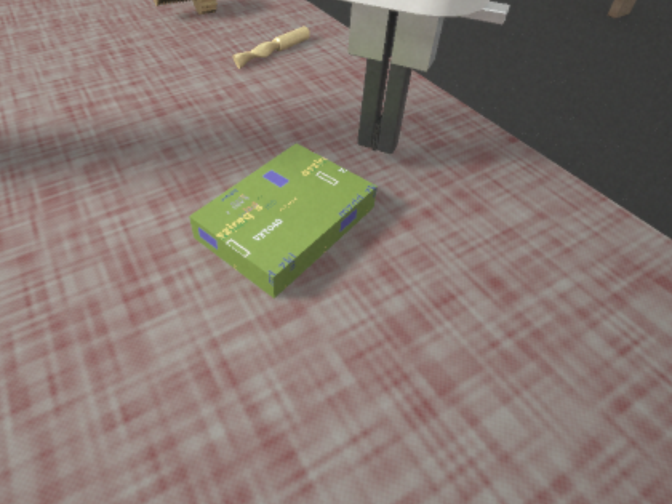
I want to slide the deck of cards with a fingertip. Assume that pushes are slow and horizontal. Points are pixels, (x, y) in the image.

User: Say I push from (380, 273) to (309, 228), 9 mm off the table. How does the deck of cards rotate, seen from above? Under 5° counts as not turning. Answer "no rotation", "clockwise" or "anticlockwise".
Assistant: no rotation
